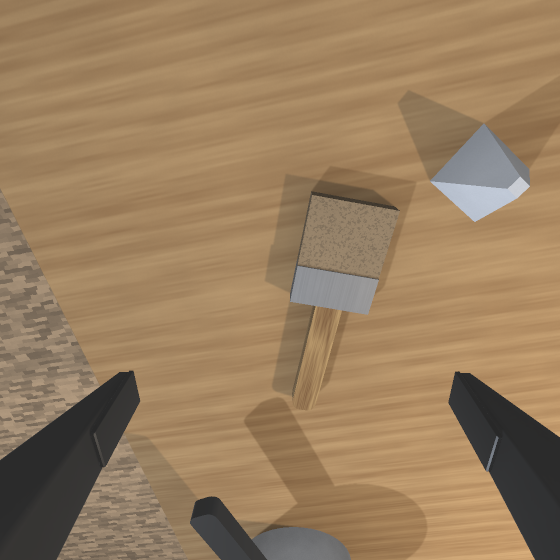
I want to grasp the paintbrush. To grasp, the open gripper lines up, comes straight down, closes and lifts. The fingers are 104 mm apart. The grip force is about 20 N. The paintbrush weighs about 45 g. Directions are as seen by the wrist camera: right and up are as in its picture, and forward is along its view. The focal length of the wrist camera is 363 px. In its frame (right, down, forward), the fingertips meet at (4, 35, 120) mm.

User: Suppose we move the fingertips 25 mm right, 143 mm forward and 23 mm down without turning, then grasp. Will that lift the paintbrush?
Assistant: Yes

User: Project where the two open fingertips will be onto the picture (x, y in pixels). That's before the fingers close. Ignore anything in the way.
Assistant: (248, 359) and (392, 359)

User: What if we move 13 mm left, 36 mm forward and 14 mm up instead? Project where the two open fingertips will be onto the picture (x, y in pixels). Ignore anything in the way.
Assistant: (140, 329) and (381, 329)

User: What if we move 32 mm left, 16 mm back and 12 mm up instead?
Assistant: (7, 359) and (365, 359)

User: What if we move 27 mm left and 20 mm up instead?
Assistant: (58, 326) and (369, 326)

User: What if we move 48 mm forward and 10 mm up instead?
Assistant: (177, 334) and (401, 334)

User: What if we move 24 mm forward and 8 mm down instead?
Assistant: (160, 389) and (421, 390)

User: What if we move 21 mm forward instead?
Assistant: (157, 370) and (425, 371)

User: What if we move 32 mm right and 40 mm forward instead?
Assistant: (243, 359) and (481, 360)
